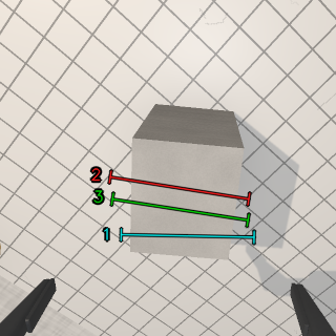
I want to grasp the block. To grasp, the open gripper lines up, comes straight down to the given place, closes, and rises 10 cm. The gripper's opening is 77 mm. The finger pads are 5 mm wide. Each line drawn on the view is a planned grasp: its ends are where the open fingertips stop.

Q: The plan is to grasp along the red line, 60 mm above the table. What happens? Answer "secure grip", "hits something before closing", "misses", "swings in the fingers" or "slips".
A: secure grip
